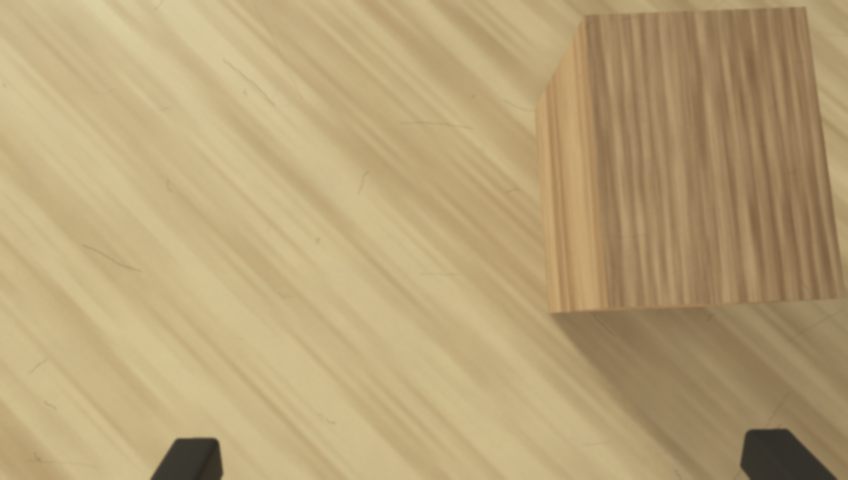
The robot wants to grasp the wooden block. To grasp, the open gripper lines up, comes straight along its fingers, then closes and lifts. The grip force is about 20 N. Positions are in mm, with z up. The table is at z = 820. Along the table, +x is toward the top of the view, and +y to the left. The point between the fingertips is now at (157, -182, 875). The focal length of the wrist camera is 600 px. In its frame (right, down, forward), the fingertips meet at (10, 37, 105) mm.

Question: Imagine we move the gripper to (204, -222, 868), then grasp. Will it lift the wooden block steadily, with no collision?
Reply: Yes.
